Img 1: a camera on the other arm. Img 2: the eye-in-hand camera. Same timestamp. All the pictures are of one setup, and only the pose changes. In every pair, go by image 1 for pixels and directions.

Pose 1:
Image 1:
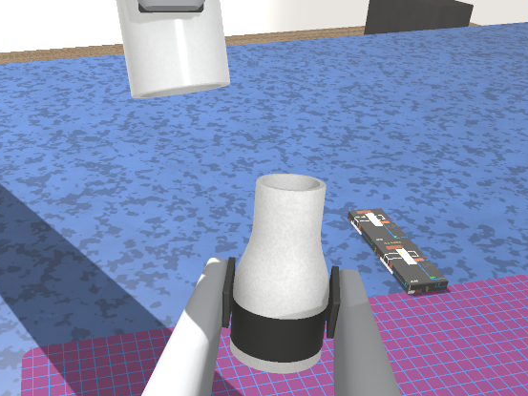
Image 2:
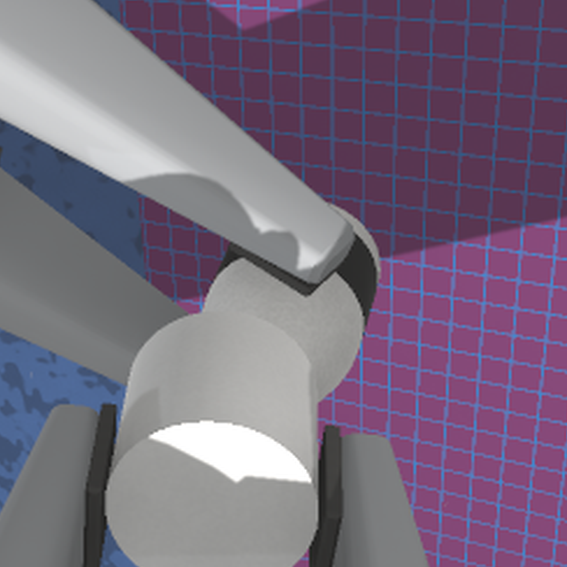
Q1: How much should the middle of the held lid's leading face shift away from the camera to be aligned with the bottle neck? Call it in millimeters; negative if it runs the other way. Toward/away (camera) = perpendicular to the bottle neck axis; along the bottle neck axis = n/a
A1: 4.0
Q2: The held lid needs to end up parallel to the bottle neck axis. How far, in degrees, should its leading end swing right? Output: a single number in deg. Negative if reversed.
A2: -10
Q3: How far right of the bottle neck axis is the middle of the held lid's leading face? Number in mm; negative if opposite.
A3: -31.6
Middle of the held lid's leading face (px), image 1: (181, 91)
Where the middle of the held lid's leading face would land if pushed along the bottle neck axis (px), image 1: (180, 180)
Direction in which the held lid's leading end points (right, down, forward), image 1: [0.14, 0.96, 0.25]

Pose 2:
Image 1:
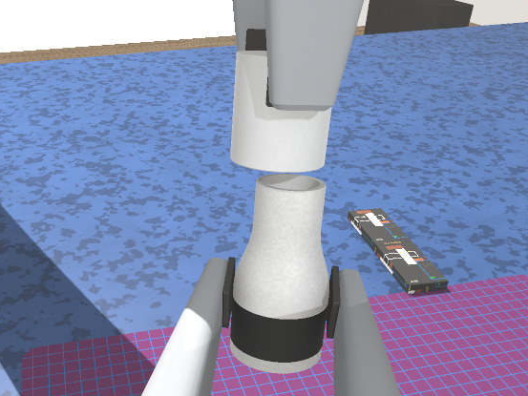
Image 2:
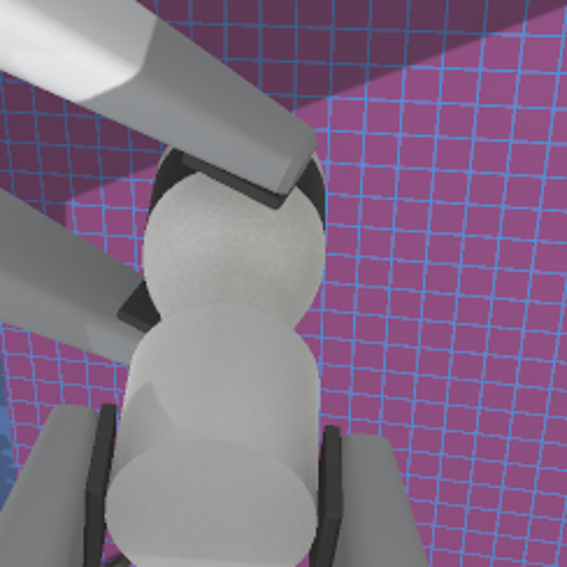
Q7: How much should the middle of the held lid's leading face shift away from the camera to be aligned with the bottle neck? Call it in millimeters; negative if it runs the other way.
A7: 1.3
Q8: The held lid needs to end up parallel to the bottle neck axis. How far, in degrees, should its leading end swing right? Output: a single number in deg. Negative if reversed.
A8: 1
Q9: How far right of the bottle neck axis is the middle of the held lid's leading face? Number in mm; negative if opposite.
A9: -4.5
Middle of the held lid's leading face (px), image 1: (276, 160)
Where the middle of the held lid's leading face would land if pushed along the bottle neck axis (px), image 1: (275, 181)
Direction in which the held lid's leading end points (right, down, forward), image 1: [-0.05, 0.91, 0.42]

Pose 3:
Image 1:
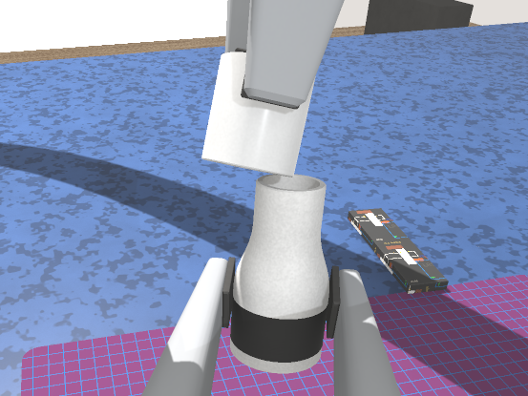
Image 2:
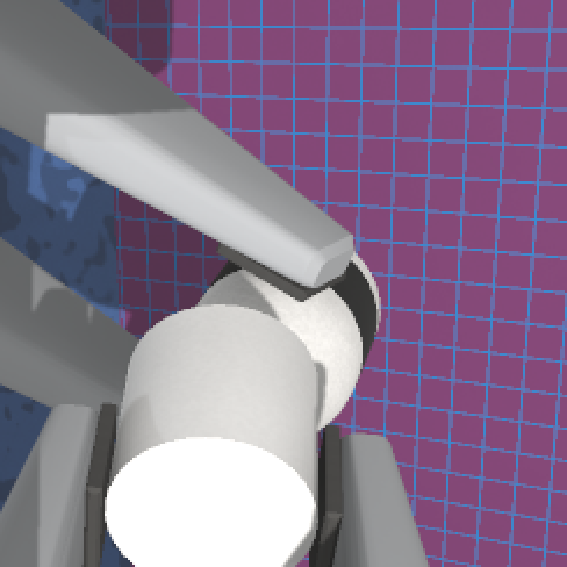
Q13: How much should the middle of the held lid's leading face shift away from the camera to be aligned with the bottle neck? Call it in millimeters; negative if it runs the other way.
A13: 2.8
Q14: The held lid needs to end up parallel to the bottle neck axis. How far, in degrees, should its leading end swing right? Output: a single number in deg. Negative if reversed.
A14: 8
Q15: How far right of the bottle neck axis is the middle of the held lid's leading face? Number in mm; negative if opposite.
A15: -12.7
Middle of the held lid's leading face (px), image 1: (247, 168)
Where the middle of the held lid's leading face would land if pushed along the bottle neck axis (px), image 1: (246, 181)
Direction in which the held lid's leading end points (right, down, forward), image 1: [-0.19, 0.97, 0.18]
